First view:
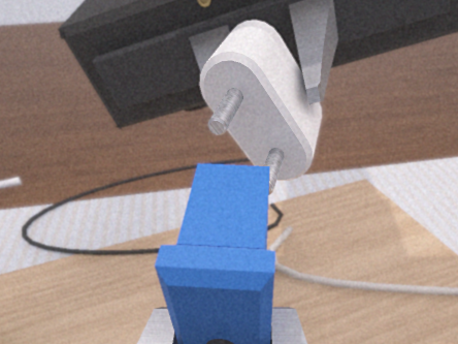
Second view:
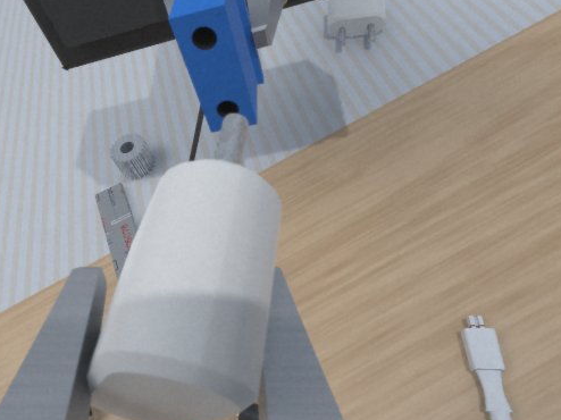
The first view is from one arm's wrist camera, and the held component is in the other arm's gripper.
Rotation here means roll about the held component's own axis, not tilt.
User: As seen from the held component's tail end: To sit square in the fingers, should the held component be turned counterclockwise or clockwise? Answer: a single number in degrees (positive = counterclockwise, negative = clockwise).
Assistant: 19.3
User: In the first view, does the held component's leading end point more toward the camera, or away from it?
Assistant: toward
